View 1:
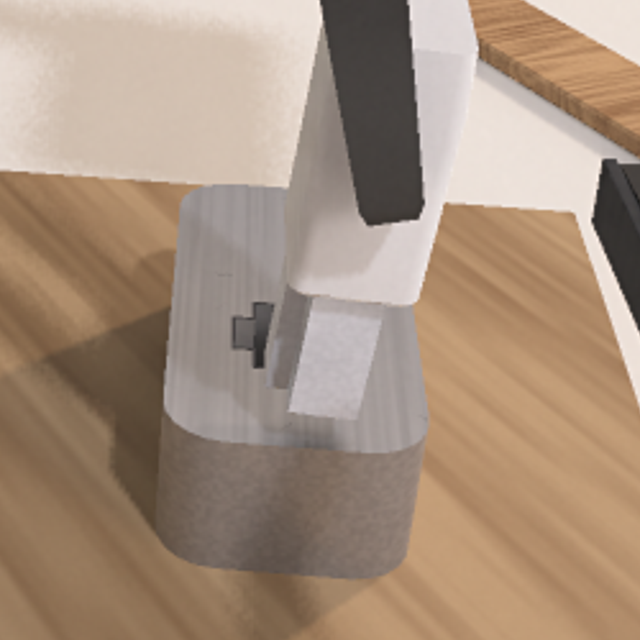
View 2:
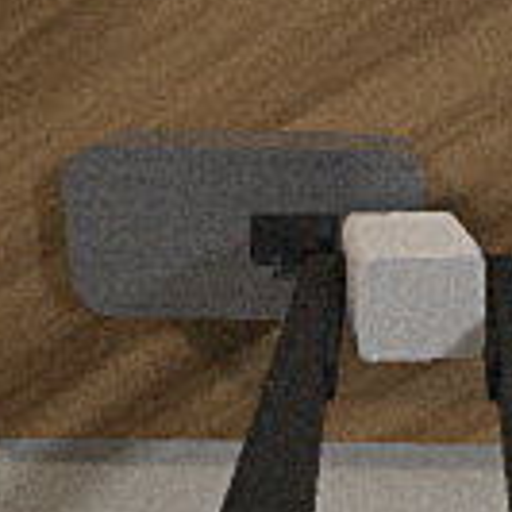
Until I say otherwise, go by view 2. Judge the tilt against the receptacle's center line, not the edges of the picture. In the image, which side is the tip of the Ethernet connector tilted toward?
Left

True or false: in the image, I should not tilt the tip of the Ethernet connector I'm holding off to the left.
True

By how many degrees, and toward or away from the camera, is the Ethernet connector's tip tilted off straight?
5.2 degrees, away from the camera.

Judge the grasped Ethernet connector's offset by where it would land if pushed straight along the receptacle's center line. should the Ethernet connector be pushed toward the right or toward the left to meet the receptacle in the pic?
toward the left

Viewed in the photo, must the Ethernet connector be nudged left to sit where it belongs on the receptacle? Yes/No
Yes

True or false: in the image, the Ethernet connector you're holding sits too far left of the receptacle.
False

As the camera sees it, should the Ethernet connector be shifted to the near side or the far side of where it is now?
the far side

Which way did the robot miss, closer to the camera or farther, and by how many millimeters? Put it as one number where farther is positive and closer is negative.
-6 mm
